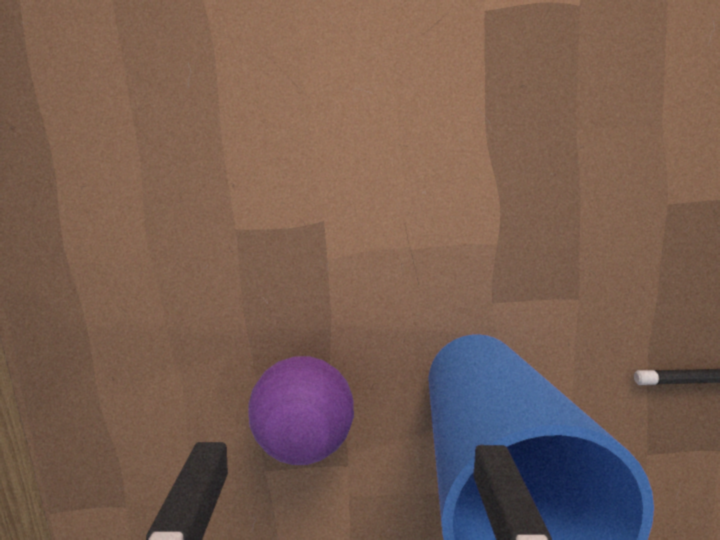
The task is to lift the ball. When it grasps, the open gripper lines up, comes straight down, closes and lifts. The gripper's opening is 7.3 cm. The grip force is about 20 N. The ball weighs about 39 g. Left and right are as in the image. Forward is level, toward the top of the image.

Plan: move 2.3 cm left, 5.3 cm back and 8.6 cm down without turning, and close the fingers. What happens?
It slips out as the fingers close.
